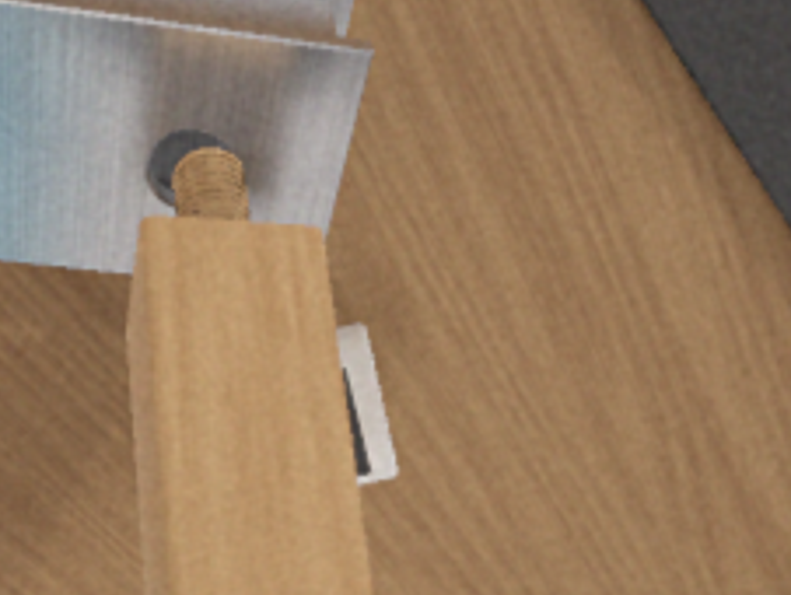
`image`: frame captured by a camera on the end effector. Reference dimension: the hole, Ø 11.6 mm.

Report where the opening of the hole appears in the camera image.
(190, 171)
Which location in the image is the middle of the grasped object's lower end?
(208, 174)
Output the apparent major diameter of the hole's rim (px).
83 px
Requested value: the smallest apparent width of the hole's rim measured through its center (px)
75 px
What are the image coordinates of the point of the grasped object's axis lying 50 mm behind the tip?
(240, 480)
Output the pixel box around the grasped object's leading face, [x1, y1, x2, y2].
[173, 146, 243, 200]
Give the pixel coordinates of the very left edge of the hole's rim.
(148, 172)
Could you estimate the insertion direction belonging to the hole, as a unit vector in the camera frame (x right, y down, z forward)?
[-0.04, -0.72, 0.69]
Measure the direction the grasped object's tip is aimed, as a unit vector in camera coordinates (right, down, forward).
[-0.08, -0.85, 0.52]
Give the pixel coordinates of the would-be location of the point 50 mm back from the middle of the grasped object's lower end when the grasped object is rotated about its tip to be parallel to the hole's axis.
(217, 419)
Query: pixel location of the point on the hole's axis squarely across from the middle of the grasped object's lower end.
(190, 176)
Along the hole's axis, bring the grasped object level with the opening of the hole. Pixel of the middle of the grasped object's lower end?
(208, 169)
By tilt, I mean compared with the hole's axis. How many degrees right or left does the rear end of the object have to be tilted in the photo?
3° left.
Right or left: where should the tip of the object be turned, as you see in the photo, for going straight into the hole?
right
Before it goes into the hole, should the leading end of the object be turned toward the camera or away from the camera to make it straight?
away
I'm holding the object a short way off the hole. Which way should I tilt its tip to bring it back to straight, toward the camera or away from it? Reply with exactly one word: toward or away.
away
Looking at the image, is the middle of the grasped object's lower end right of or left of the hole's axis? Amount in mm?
right, 3 mm
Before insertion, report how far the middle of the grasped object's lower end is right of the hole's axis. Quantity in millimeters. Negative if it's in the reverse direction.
+3
